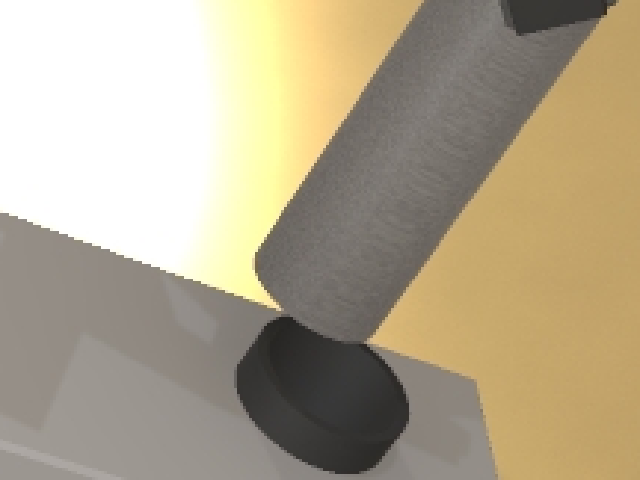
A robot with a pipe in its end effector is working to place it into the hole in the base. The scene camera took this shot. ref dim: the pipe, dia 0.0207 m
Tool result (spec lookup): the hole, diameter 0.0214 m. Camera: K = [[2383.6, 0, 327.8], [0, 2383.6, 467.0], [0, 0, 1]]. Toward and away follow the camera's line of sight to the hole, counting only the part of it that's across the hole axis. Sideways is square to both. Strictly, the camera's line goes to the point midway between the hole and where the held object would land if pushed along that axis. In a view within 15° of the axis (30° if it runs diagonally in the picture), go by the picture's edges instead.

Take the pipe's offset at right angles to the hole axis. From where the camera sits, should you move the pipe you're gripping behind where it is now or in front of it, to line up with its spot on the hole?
In front
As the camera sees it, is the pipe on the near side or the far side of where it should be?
the far side
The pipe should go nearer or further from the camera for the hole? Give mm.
Nearer, 9.9 mm.
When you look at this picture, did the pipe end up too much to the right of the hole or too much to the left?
left
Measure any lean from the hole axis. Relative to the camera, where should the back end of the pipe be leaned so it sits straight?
Toward the camera
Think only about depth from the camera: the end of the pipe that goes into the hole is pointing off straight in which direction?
Toward the camera
